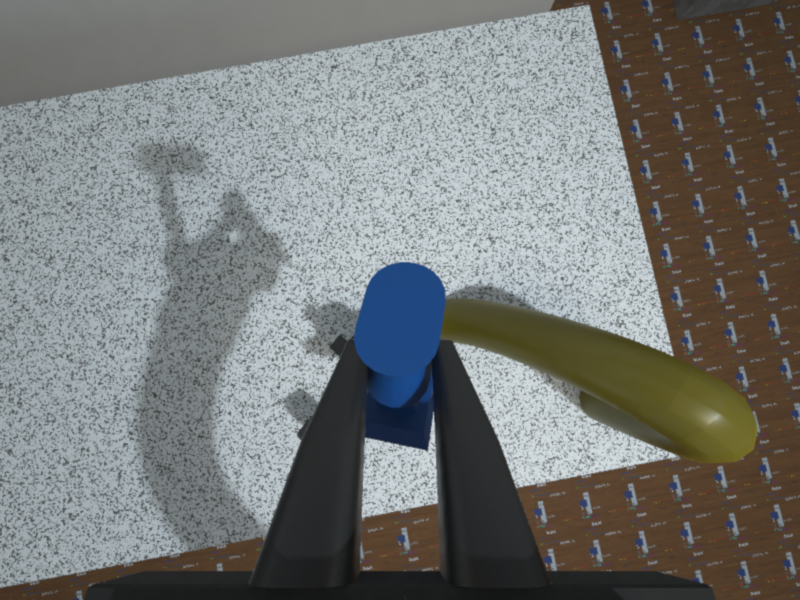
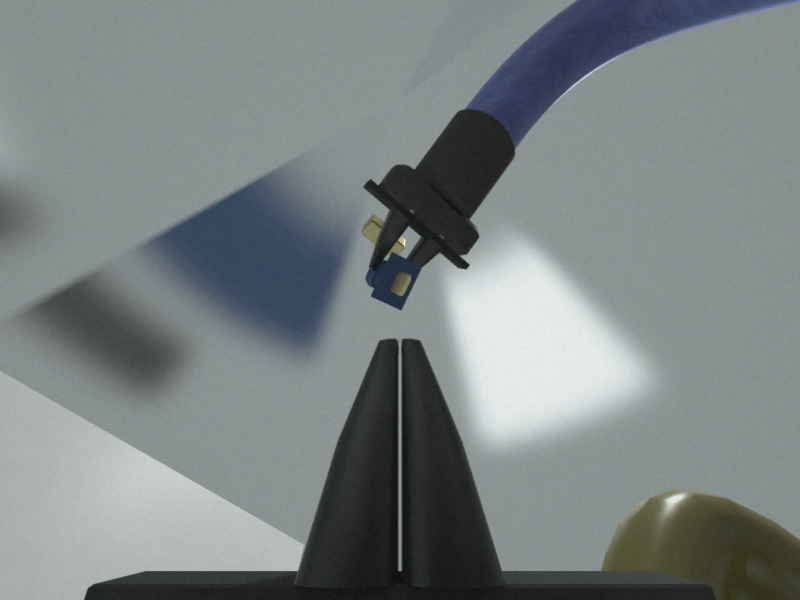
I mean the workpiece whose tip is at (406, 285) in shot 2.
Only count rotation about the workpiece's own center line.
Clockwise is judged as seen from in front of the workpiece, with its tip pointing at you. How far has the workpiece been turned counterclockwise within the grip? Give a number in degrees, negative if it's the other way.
11
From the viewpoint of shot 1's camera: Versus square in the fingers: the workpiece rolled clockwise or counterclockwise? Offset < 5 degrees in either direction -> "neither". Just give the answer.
clockwise
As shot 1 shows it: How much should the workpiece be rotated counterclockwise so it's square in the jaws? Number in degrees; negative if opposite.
11
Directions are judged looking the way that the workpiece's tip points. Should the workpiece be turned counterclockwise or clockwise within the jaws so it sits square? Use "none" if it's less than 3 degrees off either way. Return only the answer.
counterclockwise
